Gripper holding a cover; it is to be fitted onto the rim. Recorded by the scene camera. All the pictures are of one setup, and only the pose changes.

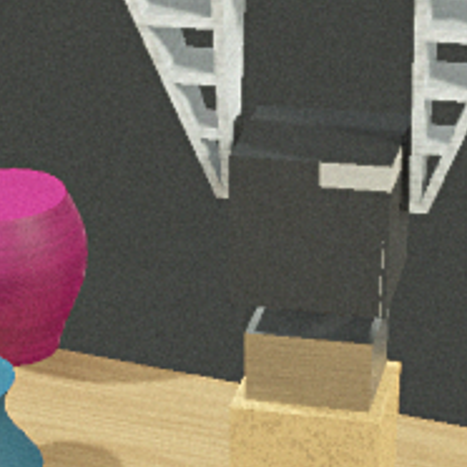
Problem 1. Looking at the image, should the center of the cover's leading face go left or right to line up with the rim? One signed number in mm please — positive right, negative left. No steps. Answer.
0.0
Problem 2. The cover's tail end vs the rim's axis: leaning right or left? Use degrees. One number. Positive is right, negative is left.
0.0
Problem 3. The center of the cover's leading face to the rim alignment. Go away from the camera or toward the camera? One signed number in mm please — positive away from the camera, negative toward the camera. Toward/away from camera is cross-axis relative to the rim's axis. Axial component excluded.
0.0
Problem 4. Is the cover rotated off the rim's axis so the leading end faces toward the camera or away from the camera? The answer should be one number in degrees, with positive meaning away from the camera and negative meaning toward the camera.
0.0
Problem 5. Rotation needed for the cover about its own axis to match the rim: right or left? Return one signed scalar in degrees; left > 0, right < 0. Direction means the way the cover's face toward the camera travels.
0.0

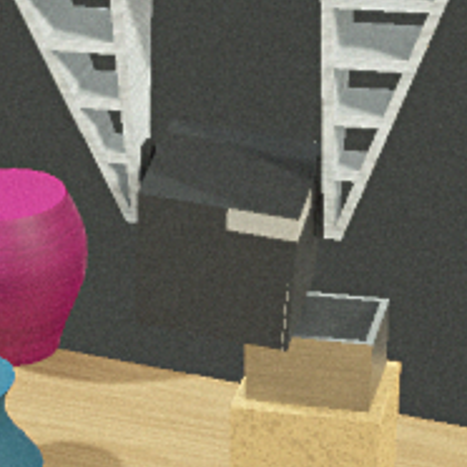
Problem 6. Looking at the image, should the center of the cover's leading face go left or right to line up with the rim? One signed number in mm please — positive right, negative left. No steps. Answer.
20.6
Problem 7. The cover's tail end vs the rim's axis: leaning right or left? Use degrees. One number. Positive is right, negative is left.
3.3
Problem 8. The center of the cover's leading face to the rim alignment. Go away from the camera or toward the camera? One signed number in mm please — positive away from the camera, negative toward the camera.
3.1
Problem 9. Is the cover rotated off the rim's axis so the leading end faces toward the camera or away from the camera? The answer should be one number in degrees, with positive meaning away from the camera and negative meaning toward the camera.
11.2
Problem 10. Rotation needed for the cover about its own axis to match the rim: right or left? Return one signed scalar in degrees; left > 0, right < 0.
-0.3

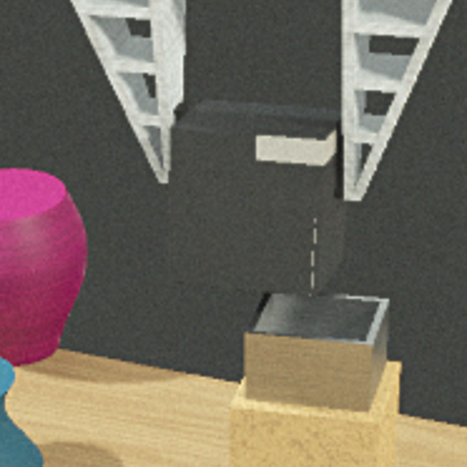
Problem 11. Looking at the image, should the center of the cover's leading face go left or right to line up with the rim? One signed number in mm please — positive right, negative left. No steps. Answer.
14.1
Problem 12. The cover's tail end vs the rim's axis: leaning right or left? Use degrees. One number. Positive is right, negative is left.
2.0
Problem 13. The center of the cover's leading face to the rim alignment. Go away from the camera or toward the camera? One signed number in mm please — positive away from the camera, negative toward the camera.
-10.5
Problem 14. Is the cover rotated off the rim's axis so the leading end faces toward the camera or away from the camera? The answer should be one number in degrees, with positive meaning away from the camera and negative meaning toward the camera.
-8.6
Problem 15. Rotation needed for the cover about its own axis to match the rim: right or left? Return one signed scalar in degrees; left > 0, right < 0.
-1.8

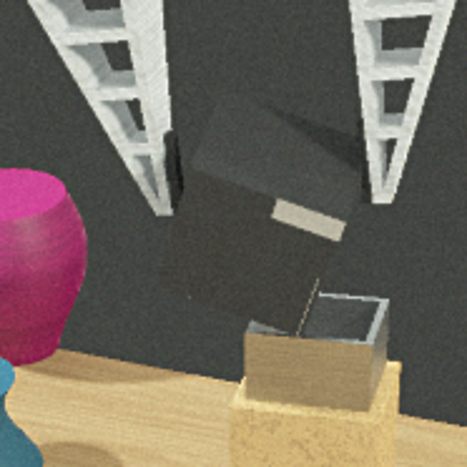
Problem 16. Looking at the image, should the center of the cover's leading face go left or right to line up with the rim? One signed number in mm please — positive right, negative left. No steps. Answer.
16.8
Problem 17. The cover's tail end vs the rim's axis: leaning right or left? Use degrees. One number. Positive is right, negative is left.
14.4
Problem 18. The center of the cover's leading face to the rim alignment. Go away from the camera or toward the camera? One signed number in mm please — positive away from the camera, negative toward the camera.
-4.8
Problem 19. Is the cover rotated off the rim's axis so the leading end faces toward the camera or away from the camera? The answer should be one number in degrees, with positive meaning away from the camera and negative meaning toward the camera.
16.5
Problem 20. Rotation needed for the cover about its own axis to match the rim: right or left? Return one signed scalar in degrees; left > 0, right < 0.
0.6

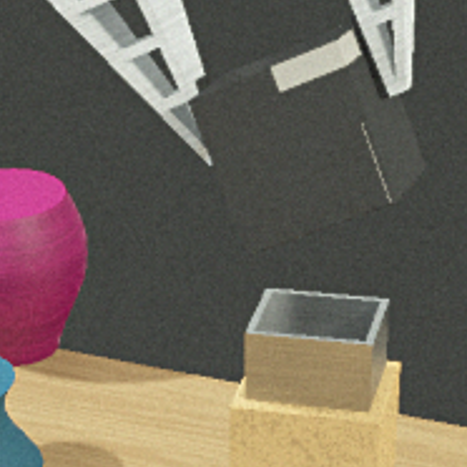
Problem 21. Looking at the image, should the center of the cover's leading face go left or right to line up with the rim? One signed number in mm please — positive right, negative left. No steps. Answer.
-3.7
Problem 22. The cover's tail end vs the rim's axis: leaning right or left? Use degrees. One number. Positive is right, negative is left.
-22.3
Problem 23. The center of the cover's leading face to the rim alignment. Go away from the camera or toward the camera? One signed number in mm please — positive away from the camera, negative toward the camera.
4.8
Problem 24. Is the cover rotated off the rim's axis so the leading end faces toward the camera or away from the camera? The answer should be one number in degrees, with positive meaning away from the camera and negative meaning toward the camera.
-15.0
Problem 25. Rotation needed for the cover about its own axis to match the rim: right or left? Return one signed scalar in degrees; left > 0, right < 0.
-2.3

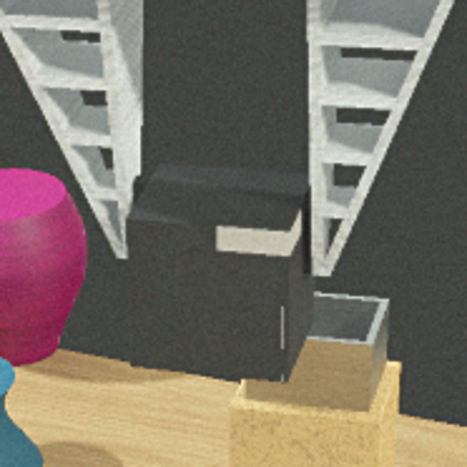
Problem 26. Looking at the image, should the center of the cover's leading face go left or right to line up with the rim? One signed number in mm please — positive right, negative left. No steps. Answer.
20.7
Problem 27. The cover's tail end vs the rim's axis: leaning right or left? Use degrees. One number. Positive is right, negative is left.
0.0
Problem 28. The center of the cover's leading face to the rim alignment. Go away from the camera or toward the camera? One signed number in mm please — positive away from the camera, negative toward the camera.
17.7
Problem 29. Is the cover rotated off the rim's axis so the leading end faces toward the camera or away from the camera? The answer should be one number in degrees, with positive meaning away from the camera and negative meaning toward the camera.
0.0
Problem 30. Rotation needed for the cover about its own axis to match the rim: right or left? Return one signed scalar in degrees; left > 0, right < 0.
0.0

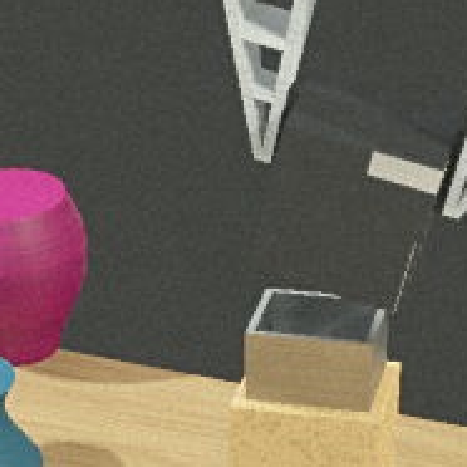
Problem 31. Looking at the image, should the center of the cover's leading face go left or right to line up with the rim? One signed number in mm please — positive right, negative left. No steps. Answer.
-3.4
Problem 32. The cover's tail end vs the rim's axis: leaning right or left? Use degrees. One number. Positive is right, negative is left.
12.5
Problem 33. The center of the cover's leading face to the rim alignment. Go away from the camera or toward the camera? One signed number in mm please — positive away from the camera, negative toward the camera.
-2.4
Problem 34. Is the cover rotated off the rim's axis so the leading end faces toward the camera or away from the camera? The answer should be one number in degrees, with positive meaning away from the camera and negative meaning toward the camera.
3.2
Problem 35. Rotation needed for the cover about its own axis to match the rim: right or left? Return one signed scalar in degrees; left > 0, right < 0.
0.0

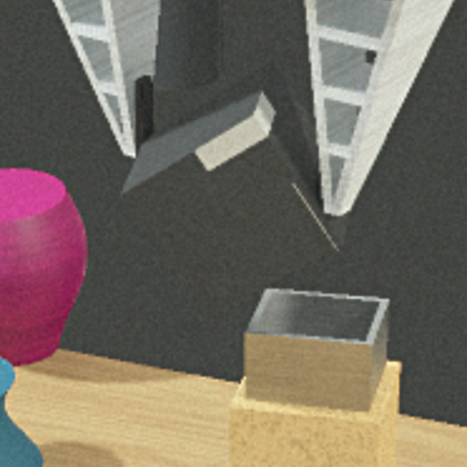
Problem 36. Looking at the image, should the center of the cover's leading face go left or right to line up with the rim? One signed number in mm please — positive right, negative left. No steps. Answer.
7.9
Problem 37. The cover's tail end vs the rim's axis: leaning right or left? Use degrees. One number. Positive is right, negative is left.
-33.3
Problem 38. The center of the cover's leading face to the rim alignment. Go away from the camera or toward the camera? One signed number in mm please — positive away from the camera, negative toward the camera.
-0.3
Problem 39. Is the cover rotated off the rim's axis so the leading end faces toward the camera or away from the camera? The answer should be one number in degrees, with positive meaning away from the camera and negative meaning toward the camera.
-2.6
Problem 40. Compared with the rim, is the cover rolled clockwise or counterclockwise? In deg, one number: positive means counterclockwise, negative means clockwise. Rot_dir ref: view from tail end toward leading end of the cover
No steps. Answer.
3.9
